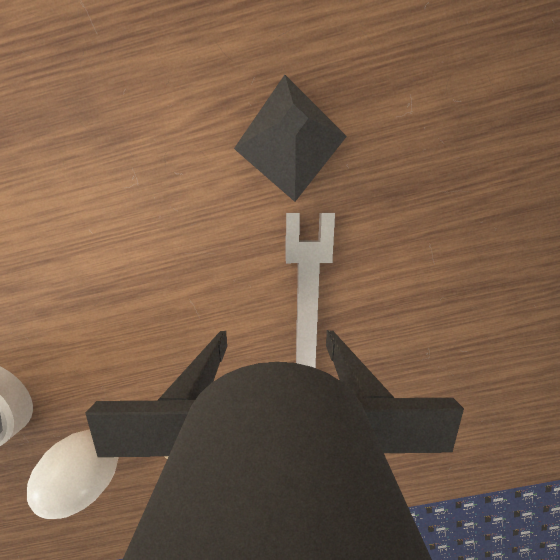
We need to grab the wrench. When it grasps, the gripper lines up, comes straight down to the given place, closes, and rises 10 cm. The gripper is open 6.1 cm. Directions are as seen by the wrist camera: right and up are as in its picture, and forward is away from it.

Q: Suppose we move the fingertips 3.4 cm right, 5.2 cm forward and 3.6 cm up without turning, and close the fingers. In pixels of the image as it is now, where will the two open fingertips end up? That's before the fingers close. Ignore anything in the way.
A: (282, 280) and (354, 279)

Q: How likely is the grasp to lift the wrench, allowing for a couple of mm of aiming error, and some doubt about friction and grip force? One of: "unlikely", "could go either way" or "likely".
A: likely

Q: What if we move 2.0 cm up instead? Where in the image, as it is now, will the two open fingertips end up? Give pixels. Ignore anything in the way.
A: (226, 305) and (326, 305)
